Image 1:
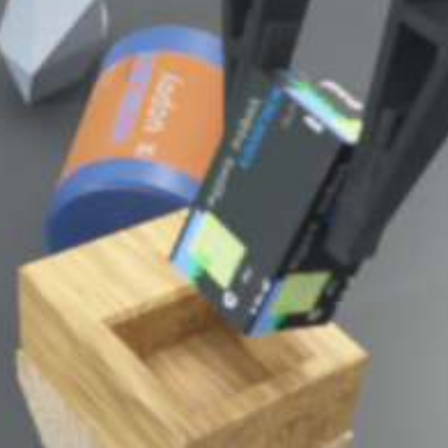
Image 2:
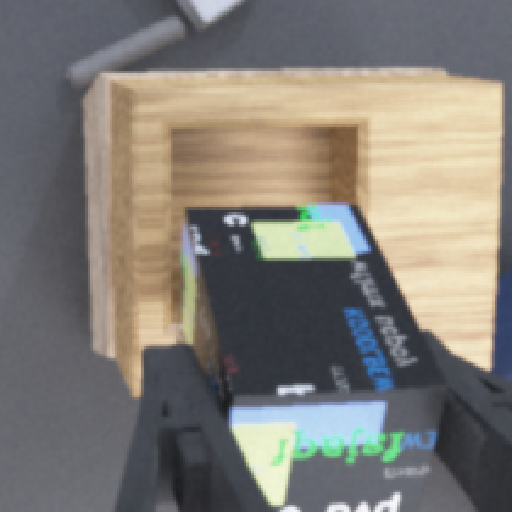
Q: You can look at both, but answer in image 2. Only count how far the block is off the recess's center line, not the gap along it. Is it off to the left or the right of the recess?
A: left
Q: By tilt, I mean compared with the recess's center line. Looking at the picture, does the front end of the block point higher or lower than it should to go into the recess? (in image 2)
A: higher
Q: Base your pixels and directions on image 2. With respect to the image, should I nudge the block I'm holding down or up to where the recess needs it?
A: up
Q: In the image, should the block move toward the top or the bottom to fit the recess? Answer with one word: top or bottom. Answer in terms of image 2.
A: top
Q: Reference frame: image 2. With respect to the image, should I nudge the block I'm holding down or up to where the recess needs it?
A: up
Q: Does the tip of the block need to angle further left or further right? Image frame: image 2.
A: Further left
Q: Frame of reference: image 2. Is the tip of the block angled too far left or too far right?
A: Too far right
